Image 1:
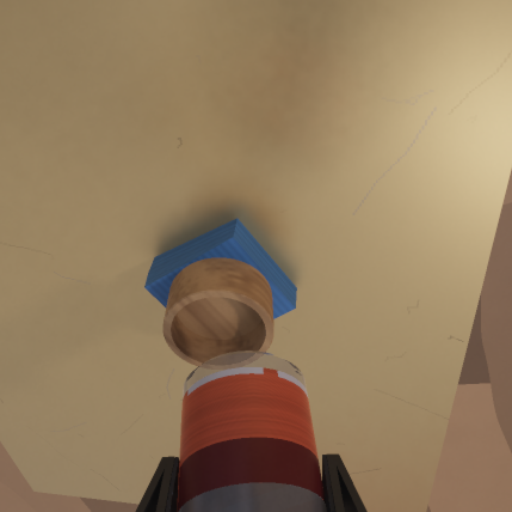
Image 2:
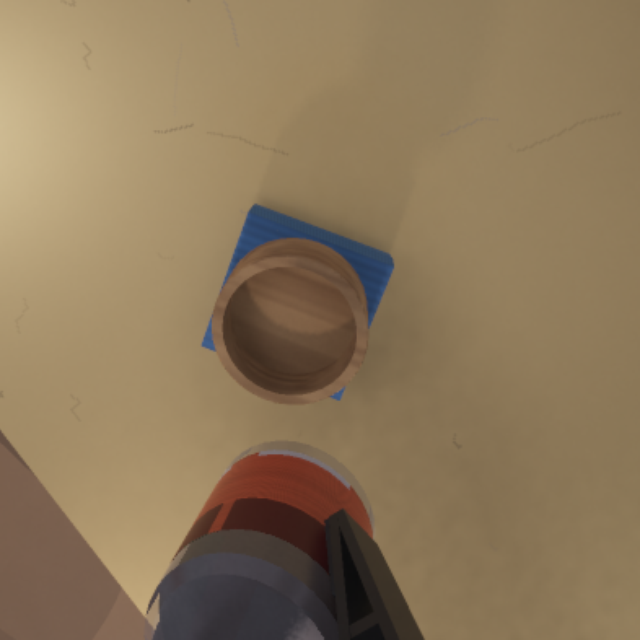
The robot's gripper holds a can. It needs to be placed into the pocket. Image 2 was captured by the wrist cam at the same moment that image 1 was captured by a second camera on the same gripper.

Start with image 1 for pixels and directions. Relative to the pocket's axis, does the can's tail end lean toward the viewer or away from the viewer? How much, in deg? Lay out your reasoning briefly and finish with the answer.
If it were straight, the can would be seen about 52° from end-on
It's seen about 59° from end-on
Its tail end leans 59 - 52 = 7° away from the viewer, so its leading end points toward the viewer
Answer: 7° away

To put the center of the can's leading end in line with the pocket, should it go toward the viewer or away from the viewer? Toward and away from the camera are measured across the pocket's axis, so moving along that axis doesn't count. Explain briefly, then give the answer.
Image 1: leading end at (244, 382), pocket at (218, 332)
Image 2: leading end at (294, 513), pocket at (288, 331)
Let g be the gap along the axis, d the offset away from image 1's camera, and s the offset to the right in image 1
s ≈ 8.7 mm
In image 1 it looks 12.5 mm out along the axis: 0.74 g + 0.68 d - 0.02 s = 12.5
In image 2 it looks 35.1 mm out along the axis: 0.39 g - 0.64 d + 0.66 s = 35.1
Solving: g = 38.0 mm, d = -22.7 mm
Answer: Away
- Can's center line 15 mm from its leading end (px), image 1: (247, 438)
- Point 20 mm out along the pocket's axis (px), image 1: (215, 380)
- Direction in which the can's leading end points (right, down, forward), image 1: [-0.05, -0.58, 0.81]
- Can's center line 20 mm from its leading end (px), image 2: (271, 578)
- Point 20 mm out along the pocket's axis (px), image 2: (280, 366)
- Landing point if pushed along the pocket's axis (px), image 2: (307, 419)
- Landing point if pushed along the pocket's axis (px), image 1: (245, 286)
